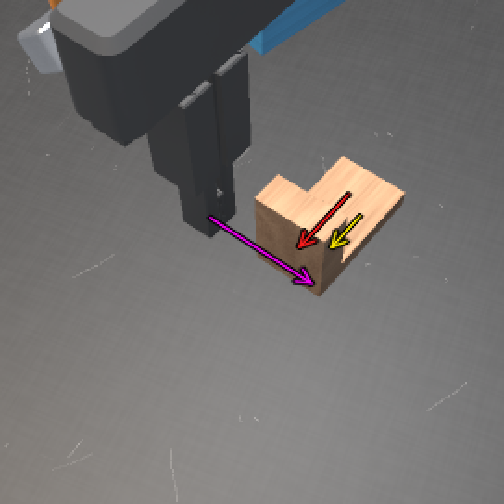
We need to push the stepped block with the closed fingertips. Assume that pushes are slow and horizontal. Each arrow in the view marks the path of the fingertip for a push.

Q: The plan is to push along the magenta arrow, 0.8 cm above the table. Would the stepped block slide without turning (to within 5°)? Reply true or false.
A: false
